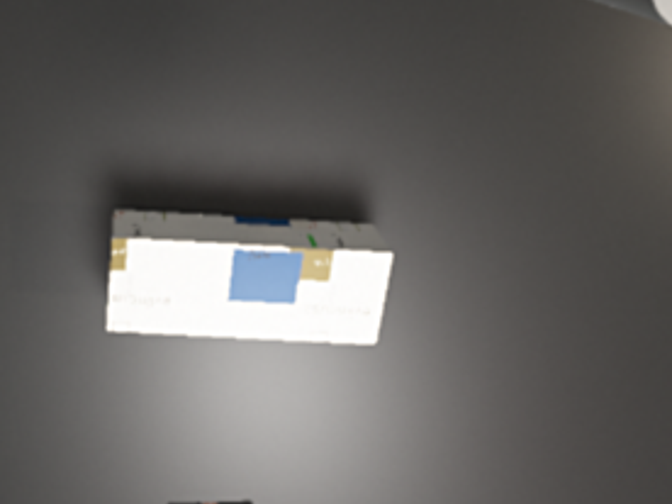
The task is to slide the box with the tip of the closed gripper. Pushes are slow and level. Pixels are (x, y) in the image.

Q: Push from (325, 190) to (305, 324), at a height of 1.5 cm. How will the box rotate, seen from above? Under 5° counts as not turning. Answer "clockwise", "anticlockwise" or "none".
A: clockwise
